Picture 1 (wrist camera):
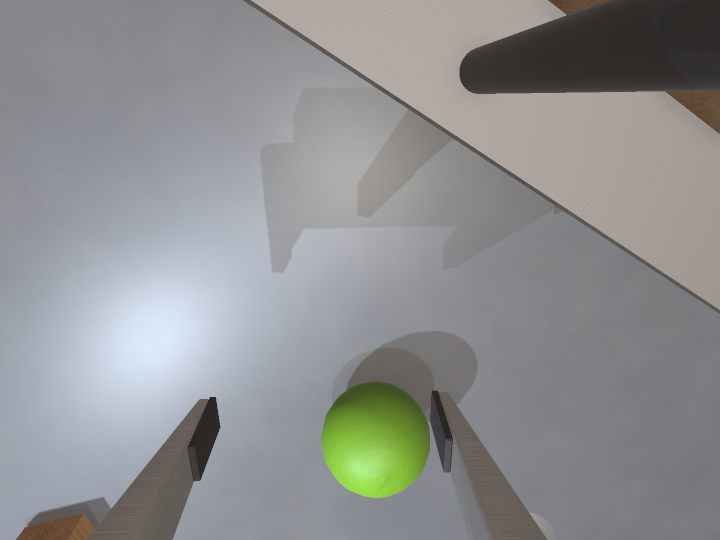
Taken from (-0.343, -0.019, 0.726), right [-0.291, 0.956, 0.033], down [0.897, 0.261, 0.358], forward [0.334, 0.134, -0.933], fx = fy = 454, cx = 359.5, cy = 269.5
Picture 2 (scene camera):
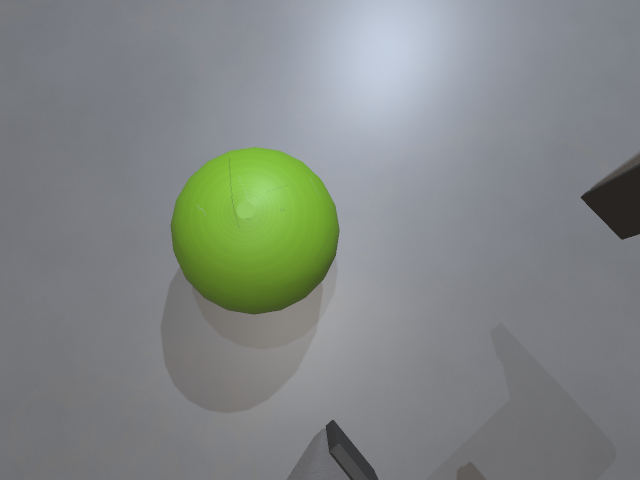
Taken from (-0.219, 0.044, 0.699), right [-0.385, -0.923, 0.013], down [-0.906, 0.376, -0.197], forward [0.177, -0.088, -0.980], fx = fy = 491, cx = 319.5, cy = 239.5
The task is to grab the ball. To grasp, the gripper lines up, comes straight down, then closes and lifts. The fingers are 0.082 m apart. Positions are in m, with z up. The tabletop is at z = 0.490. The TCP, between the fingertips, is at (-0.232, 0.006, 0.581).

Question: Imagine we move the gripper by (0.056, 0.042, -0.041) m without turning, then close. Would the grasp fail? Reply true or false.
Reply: true

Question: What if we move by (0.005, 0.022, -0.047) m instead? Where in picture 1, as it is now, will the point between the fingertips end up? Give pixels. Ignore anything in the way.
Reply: (370, 364)

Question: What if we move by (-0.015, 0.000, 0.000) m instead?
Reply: (334, 376)

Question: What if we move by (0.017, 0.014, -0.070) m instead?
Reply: (346, 356)

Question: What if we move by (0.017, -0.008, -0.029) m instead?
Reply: (300, 393)

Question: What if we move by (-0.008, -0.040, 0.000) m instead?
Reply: (226, 367)

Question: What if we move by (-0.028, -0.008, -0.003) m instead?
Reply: (323, 338)
